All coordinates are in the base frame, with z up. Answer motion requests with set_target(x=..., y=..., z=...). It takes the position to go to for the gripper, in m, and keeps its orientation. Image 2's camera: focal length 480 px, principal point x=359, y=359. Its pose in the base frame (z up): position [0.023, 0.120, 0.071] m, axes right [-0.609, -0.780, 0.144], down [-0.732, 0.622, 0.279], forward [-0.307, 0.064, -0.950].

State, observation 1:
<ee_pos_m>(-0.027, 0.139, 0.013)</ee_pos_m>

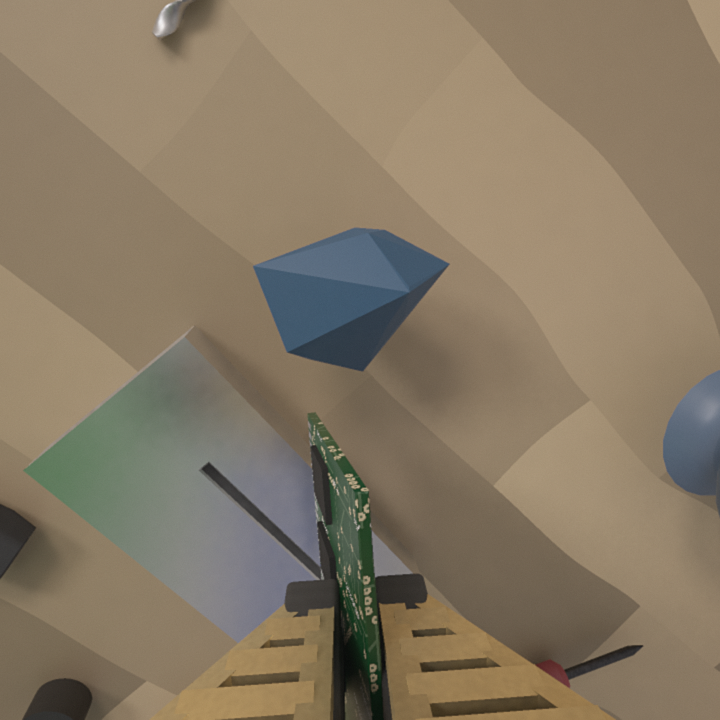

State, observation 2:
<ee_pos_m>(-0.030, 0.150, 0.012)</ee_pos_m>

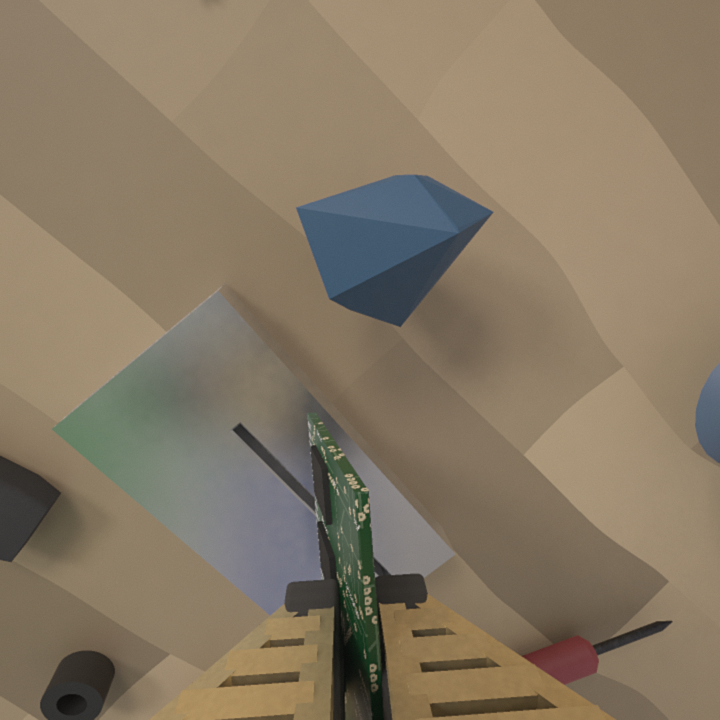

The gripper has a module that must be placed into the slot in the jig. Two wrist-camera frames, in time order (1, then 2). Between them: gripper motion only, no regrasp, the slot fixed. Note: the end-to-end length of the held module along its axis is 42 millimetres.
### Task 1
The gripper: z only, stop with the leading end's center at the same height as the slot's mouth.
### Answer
set_target(x=-0.030, y=0.150, z=0.002)
